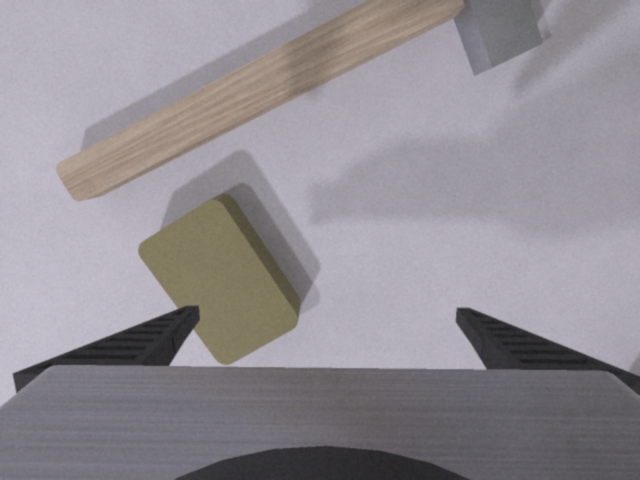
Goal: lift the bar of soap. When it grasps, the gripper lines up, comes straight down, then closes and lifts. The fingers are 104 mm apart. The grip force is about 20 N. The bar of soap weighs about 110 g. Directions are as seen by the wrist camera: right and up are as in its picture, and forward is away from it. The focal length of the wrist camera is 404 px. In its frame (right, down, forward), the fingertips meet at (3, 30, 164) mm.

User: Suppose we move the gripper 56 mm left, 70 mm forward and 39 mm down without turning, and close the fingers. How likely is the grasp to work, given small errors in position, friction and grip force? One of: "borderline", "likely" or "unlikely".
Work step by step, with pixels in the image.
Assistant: Open fingertips: (139, 358) and (318, 360)
Their height above the table: 38 mm
Way in: clear.
Between the pads: nothing. They close 11 mm short of it.
Answer: unlikely
